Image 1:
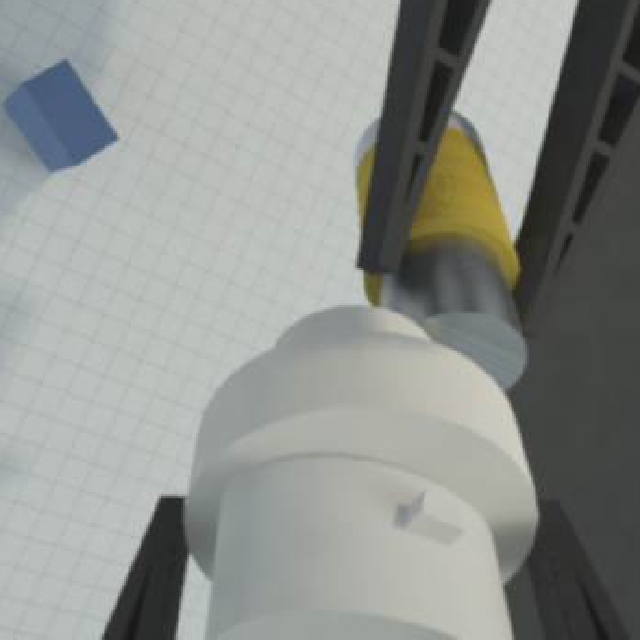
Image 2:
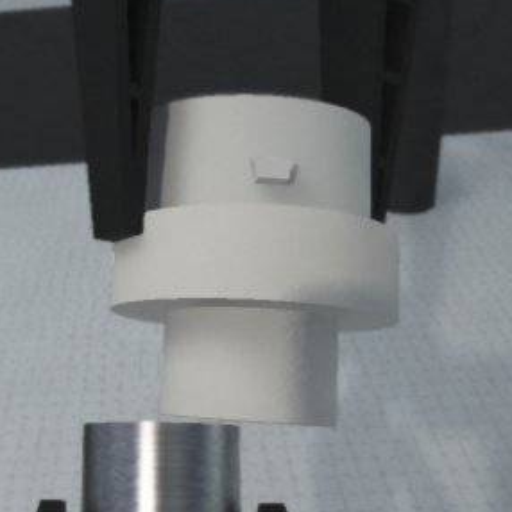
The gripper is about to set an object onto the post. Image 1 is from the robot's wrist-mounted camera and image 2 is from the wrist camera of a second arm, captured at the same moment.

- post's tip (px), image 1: [456, 362]
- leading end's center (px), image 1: [352, 371]
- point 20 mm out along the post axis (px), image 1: [473, 458]
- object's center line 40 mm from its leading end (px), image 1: [362, 580]
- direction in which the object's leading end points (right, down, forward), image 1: [0.00, -0.52, 0.85]
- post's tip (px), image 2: [160, 425]
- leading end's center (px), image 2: [246, 420]
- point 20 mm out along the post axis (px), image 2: [161, 303]
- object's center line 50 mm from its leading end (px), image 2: [255, 148]
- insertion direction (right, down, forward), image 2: [-0.01, 0.96, -0.26]
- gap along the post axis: 1 mm
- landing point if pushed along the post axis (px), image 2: [247, 428]
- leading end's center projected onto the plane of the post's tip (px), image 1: [352, 365]

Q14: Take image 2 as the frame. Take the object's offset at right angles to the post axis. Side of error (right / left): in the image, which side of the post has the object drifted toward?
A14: Right

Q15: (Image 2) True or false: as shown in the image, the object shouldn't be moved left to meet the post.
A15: False

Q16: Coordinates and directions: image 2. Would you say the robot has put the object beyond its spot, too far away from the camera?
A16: Yes

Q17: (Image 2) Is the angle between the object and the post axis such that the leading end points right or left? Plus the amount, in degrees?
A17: left, 3°

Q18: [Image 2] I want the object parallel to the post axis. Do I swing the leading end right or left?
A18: right

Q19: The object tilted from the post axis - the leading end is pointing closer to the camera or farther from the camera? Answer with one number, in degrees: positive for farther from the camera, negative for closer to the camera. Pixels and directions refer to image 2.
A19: +3

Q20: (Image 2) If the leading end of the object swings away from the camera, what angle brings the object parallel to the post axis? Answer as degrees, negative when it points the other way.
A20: -3

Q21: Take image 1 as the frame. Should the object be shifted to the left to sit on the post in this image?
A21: No

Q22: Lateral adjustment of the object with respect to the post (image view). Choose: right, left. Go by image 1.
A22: Right
